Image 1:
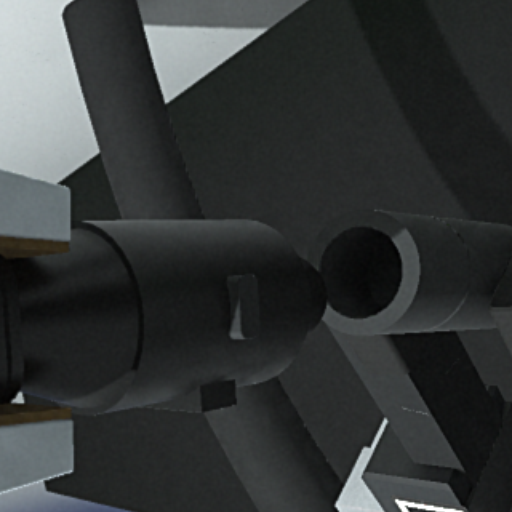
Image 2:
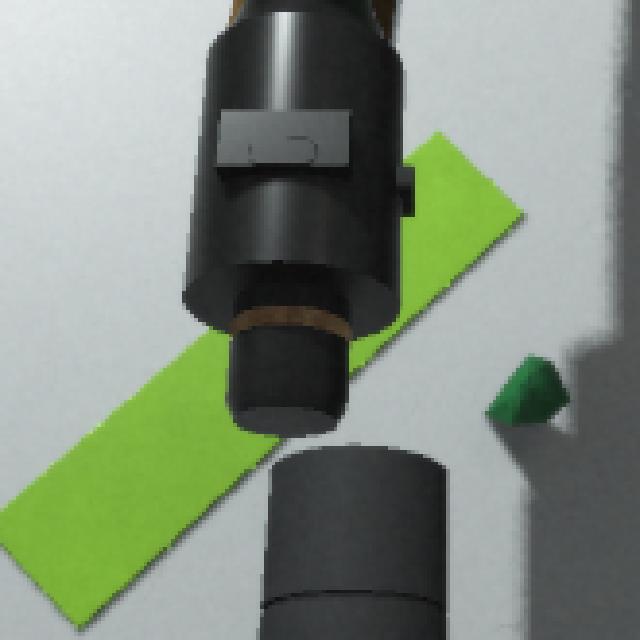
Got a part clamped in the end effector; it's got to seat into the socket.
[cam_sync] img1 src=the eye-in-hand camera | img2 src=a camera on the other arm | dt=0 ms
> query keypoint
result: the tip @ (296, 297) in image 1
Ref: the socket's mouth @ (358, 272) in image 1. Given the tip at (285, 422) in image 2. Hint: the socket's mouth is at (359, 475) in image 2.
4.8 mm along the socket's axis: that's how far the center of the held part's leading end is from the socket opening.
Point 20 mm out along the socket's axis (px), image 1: (277, 270)
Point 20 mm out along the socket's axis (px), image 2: (365, 311)
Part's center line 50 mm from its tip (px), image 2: (308, 41)
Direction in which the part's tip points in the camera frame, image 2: [0.00, 0.91, -0.40]
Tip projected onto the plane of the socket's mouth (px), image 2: (283, 465)
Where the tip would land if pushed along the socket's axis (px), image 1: (314, 296)
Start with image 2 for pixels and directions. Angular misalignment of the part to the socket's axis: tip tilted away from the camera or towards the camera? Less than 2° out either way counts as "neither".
Away
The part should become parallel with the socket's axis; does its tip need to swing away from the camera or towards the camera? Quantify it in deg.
Towards, 3°
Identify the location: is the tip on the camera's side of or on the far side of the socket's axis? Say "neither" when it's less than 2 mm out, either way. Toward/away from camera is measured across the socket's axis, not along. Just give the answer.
Camera's side
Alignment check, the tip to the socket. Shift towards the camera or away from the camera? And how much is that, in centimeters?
Away, 0.2 cm
